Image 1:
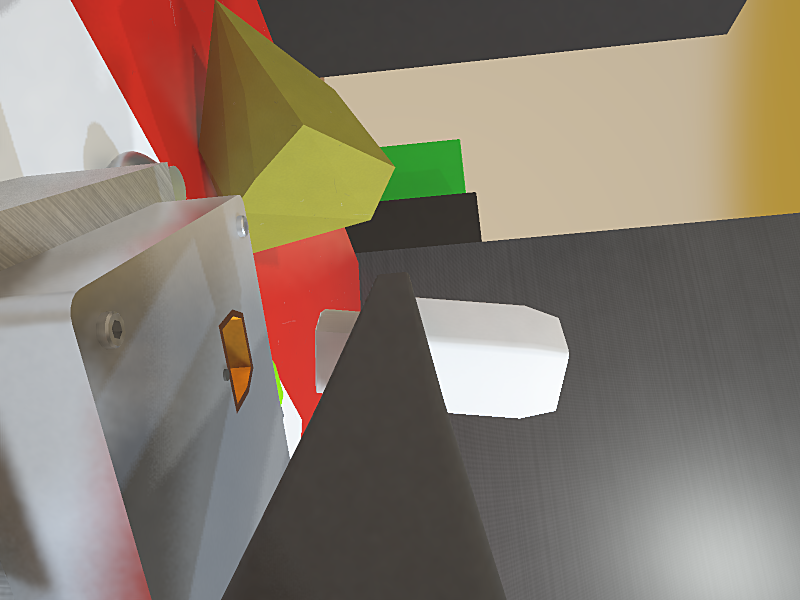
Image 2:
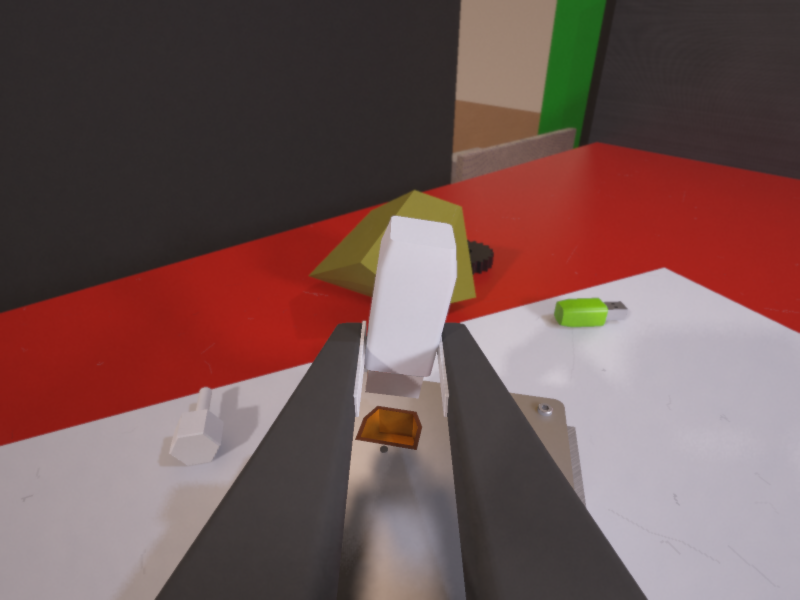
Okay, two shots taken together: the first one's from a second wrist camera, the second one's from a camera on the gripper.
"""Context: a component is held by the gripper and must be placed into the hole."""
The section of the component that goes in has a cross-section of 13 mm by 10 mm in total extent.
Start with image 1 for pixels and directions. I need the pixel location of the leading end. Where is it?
(319, 345)

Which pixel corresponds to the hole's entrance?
(238, 354)

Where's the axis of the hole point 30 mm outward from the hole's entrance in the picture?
(408, 340)

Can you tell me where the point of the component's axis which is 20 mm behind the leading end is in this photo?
(432, 354)

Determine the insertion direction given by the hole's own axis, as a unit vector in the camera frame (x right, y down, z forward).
[-0.99, 0.09, 0.05]

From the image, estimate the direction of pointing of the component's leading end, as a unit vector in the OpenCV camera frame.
[-1.00, -0.08, 0.01]

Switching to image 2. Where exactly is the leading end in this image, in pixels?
(392, 381)

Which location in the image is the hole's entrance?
(391, 426)

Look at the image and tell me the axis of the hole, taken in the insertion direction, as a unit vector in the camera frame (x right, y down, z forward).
[0.00, 0.86, 0.52]

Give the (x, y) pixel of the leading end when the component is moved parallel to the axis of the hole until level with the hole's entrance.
(392, 422)

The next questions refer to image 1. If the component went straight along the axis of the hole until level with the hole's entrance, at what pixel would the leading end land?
(240, 352)

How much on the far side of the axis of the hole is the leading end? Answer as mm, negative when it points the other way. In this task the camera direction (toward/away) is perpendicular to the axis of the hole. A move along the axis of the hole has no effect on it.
1.2

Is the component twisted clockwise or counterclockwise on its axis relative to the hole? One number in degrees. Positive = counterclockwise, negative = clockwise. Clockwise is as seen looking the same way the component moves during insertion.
12.1

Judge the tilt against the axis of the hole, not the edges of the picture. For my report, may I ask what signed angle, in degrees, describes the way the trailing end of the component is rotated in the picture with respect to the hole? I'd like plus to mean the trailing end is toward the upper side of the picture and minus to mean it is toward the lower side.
-9.1°

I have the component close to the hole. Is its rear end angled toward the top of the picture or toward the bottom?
Bottom

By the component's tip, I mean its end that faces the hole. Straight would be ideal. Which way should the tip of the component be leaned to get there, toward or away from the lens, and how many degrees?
Away from the lens, 2.8°

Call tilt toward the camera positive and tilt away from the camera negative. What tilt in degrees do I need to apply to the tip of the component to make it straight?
-2.8°

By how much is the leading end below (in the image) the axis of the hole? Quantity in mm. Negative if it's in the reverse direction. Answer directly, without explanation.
-0.4
